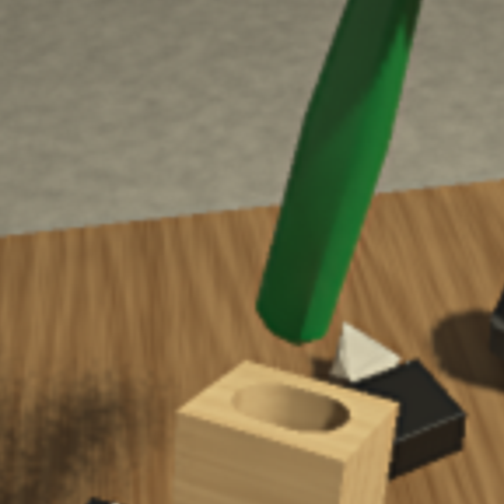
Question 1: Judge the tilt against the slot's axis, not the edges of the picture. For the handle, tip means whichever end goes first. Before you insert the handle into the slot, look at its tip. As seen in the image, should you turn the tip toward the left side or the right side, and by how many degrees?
The right side, 9 degrees

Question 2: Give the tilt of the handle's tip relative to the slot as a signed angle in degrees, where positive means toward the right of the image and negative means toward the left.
-9°

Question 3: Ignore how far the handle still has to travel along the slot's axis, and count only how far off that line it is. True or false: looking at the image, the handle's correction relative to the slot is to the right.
True

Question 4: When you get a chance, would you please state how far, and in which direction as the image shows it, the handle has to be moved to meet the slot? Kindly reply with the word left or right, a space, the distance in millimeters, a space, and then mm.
right 2.1 mm

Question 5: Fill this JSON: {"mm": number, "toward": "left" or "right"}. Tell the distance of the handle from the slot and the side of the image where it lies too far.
{"mm": 2.1, "toward": "left"}

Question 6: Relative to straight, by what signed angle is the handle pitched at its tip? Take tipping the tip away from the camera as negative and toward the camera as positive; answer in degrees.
-18°

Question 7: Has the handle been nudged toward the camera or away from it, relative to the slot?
Away from it

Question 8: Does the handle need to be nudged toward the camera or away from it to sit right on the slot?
Toward it

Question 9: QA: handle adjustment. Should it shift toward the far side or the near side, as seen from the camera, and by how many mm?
Near side, 30.2 mm
